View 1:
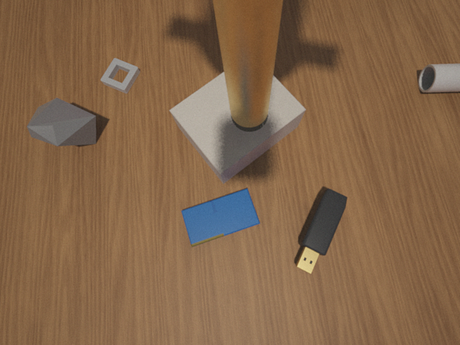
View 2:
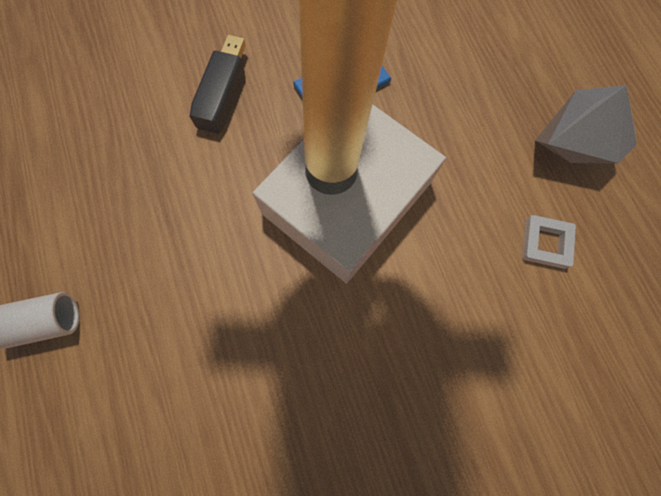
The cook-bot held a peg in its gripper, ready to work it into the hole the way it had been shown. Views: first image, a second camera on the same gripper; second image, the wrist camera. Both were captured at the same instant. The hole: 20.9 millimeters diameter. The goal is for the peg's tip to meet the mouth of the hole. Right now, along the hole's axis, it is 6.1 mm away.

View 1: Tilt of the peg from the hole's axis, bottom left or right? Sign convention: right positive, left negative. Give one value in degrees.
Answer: +2
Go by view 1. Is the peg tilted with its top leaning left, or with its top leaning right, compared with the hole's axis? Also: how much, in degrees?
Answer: Left, 2°
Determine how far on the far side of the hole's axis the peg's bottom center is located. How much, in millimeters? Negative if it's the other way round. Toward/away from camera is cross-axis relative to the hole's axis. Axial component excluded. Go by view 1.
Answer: -1.1
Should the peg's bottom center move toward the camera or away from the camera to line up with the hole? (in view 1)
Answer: Away
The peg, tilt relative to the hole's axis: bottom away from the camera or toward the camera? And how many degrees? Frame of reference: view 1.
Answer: 0°
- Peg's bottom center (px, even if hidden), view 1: [249, 111]
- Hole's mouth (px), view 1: [249, 114]
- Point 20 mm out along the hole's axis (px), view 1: [250, 96]
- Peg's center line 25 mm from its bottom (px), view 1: [249, 86]
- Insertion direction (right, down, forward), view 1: [0.04, 0.25, 0.97]
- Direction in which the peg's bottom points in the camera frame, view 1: [0.07, 0.24, 0.97]
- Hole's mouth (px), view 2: [331, 170]
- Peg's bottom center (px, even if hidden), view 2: [331, 160]
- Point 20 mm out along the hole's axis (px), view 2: [332, 144]
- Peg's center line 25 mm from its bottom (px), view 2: [335, 122]
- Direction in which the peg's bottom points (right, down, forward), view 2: [-0.04, 0.27, 0.96]
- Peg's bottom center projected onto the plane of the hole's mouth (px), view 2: [331, 167]
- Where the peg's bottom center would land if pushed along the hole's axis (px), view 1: [249, 116]
